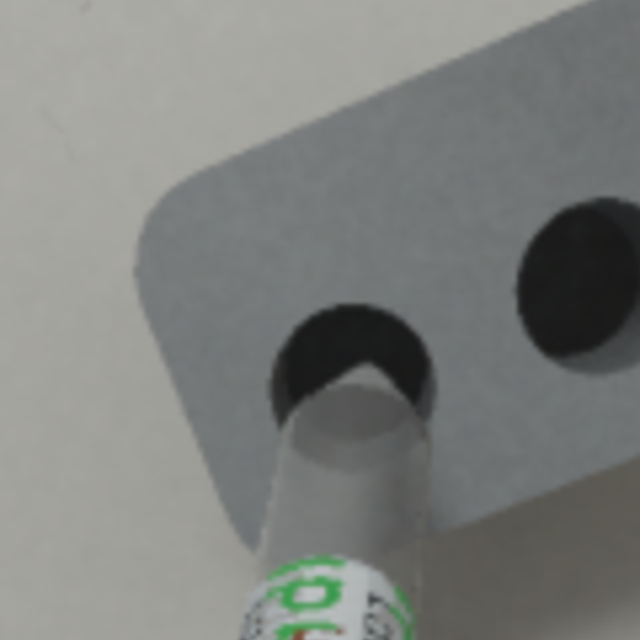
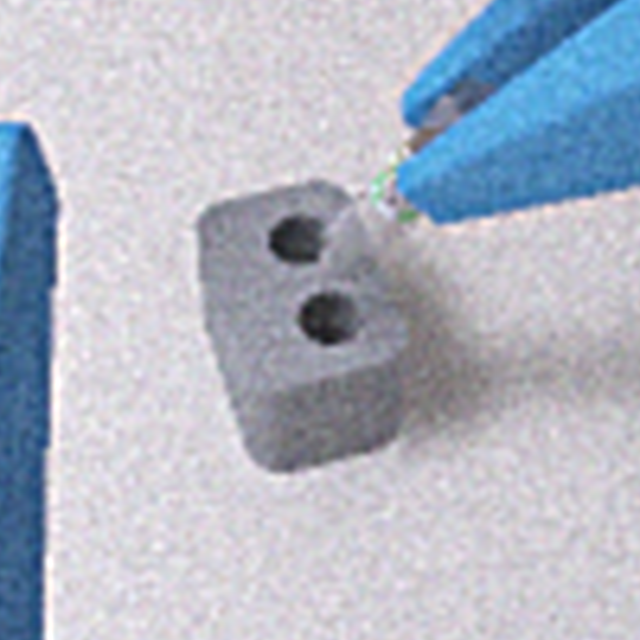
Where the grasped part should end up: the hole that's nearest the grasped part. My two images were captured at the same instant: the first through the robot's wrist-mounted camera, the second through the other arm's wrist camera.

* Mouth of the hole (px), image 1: (353, 389)
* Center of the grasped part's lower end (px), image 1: (367, 381)
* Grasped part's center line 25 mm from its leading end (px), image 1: (334, 597)
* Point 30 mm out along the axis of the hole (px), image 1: (348, 427)
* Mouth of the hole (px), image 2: (331, 318)
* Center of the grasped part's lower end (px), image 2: (324, 277)
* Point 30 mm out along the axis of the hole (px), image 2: (331, 210)
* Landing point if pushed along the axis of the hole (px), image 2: (324, 313)
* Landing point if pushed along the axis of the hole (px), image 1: (367, 371)

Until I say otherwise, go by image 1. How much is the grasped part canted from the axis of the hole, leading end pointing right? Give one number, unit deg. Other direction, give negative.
4

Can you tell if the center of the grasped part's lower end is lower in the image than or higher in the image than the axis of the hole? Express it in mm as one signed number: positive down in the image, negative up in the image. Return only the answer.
-1

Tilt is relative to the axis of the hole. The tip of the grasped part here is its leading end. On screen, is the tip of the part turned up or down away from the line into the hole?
up

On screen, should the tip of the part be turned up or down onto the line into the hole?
down
